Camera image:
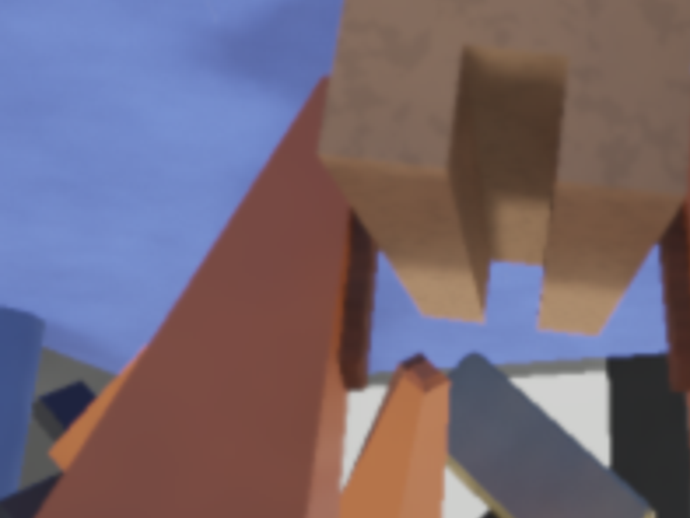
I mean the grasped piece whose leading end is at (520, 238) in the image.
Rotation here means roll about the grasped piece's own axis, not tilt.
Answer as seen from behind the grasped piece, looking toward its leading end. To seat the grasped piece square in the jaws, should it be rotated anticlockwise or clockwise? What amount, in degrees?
Anticlockwise, 6°
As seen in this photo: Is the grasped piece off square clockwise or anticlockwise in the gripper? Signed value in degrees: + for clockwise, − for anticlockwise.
6
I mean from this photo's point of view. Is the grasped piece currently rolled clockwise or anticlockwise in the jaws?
Clockwise
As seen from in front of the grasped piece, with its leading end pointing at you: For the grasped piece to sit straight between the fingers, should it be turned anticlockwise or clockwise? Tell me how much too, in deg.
Clockwise, 6°
